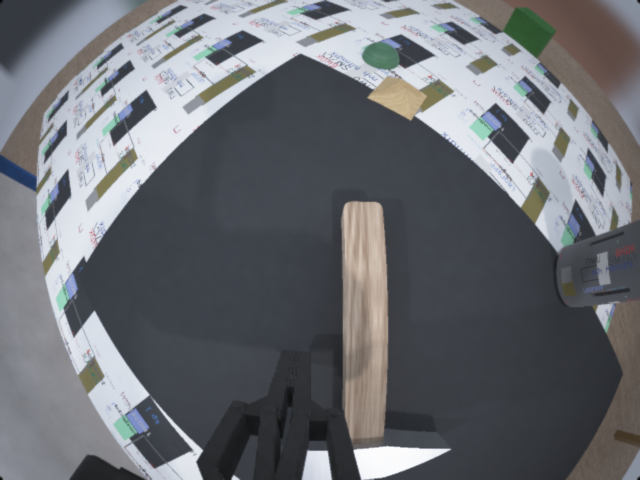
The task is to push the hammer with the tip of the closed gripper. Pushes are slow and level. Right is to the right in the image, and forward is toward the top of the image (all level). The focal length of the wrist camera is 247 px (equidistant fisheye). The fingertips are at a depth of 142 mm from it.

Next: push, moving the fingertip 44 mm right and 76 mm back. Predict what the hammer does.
It slides along with almost no turn.

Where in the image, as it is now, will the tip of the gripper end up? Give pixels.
[361, 456]

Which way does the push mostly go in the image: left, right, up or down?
down
